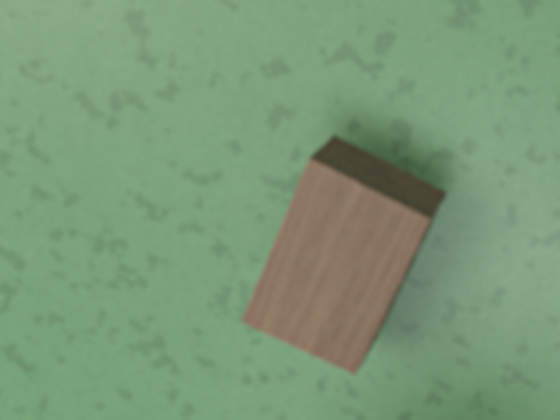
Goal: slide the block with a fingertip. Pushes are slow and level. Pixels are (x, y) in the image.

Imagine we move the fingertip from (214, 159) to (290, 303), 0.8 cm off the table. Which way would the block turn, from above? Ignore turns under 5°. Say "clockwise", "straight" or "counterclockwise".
counterclockwise
